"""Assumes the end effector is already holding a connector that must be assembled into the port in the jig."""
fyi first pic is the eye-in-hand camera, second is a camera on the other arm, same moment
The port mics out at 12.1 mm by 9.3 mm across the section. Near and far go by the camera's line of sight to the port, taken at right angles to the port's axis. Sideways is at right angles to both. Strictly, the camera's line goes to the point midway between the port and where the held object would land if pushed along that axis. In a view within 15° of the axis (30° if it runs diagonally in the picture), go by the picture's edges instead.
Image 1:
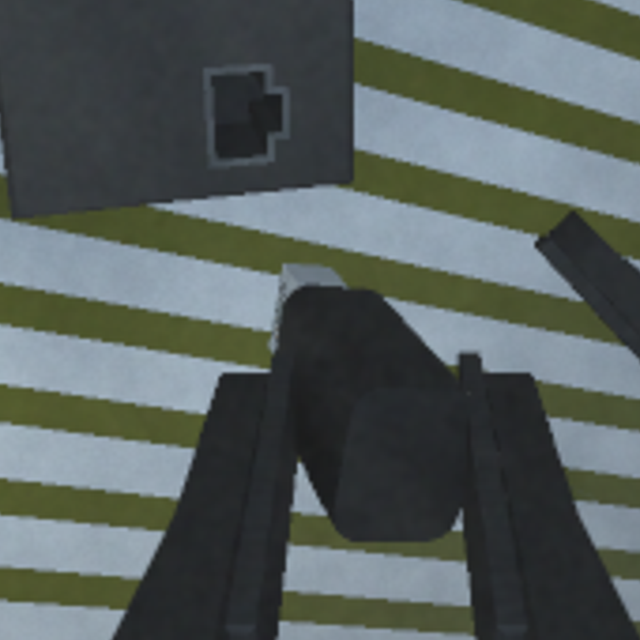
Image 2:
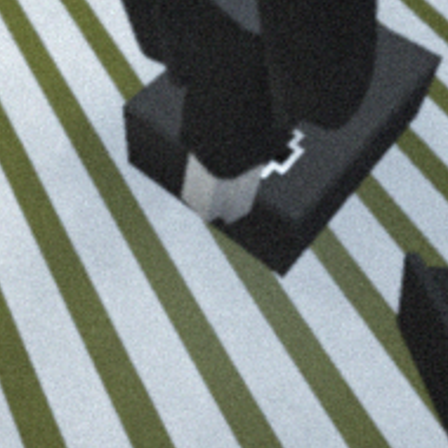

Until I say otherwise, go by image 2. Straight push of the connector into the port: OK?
Not yet. Swing the connector's back end 6° to the left and 7° toward the viewer, pivoting on its leading end. Twist it 13° anticlockwise, as seen from its back end. Shift the connector 7.7 mm to the right and 22.2 mm away from the viewer. Then slide it straight in.
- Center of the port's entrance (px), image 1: (240, 116)
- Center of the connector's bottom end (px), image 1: (299, 306)
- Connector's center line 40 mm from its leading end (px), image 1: (392, 445)
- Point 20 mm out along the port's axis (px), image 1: (266, 168)
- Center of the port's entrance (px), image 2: (266, 144)
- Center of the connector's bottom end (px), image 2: (218, 196)
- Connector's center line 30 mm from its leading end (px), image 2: (250, 73)
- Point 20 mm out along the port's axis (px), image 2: (277, 82)
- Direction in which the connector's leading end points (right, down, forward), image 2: [-0.12, 0.68, 0.72]
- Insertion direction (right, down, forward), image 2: [-0.01, 0.61, 0.79]
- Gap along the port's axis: 12.8 mm
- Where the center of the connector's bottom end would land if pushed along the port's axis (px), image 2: (216, 231)
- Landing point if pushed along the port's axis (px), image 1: (281, 264)
